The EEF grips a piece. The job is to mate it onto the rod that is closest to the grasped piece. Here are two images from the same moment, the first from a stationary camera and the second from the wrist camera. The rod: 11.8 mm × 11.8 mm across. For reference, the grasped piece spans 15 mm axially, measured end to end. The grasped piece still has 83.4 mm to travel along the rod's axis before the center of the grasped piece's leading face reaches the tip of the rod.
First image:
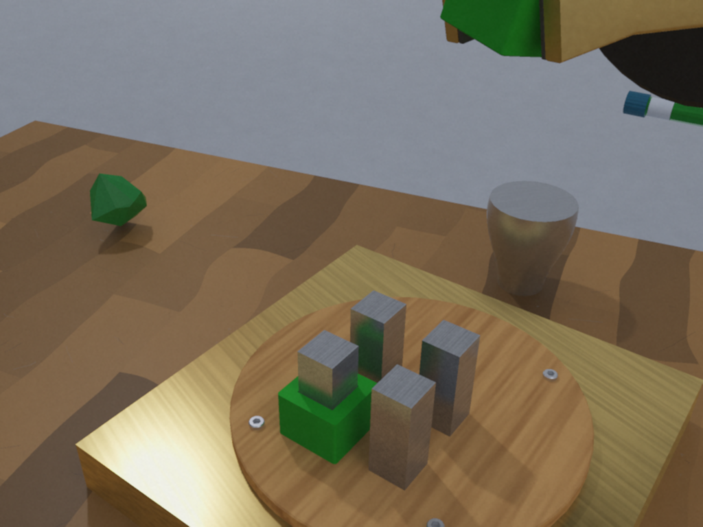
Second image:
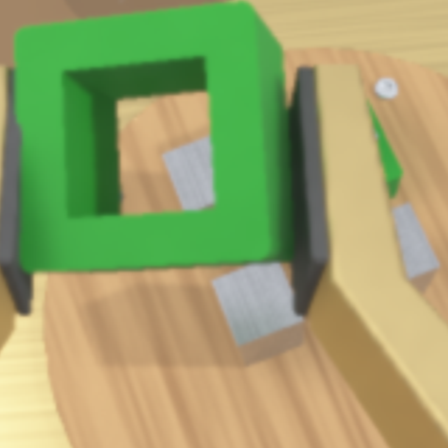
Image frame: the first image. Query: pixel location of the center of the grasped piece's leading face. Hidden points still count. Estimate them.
(502, 38)
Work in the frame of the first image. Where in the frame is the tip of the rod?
(451, 337)
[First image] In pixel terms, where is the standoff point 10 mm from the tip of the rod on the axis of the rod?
(454, 308)
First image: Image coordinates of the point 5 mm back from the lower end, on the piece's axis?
(511, 15)
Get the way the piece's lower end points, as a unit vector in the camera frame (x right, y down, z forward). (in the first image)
[-0.25, 0.80, 0.54]
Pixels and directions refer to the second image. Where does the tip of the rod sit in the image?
(257, 300)
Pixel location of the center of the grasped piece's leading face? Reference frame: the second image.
(182, 158)
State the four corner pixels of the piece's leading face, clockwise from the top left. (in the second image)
(75, 63), (283, 40), (298, 262), (83, 274)
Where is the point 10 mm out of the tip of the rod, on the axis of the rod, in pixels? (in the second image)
(254, 289)
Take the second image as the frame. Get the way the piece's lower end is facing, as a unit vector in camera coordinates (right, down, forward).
[0.27, 0.15, 0.95]
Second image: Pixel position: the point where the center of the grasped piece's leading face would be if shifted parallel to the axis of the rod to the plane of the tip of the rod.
(233, 308)
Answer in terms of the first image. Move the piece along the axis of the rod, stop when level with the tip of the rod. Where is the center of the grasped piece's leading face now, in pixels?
(464, 343)
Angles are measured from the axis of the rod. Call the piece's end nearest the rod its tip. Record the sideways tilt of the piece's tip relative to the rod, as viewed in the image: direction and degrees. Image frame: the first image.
Left, 13.6°
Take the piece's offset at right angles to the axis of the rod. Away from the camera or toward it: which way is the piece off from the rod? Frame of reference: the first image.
toward
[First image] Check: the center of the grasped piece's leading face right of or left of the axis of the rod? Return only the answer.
right
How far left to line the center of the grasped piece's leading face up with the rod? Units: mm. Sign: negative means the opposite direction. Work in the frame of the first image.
3.7
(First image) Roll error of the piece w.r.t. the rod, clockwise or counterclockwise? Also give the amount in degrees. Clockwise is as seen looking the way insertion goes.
19.6 degrees clockwise
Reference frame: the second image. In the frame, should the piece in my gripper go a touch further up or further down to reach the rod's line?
up
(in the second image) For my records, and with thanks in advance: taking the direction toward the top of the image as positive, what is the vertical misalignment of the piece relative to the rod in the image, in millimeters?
-1.2 mm
